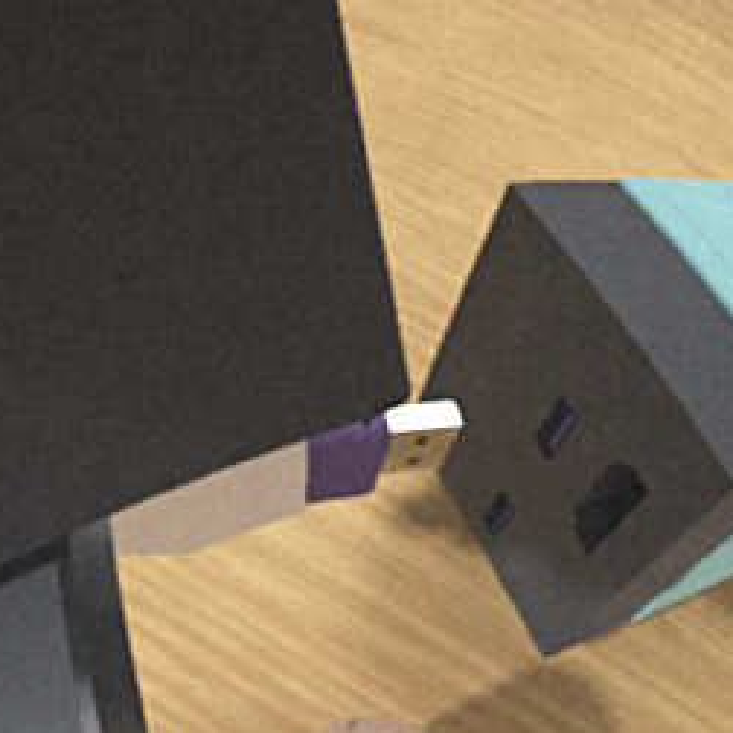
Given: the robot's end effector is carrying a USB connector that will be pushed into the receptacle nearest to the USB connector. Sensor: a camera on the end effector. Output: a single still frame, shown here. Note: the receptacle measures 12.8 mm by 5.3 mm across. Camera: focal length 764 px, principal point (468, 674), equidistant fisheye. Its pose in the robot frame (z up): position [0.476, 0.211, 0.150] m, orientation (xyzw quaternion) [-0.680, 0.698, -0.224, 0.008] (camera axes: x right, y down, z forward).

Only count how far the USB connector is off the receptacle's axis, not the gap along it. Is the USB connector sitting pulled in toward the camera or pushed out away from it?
Pushed out away from the camera, 2.0 mm.
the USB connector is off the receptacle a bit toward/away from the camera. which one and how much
away, 2.0 mm
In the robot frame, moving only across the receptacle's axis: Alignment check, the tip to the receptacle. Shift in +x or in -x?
-x
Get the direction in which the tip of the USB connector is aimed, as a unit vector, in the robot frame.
[0.26, -0.97, 0.00]
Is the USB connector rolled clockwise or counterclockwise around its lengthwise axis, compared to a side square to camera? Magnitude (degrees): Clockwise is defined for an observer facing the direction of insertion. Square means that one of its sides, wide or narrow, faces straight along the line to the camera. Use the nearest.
Counterclockwise, 34°
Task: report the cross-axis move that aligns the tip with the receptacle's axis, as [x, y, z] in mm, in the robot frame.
[-3.7, -1.7, 0.1]
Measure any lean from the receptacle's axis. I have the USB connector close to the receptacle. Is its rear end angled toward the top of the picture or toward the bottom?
Top
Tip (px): (447, 435)
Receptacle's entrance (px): (555, 428)
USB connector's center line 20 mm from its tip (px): (322, 450)
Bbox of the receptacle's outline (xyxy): [533, 393, 578, 462]
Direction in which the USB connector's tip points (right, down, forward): [0.90, -0.22, 0.37]
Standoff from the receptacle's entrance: 1.90 cm
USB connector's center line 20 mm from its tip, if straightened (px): (330, 469)
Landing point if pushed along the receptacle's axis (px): (542, 410)
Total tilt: 10°
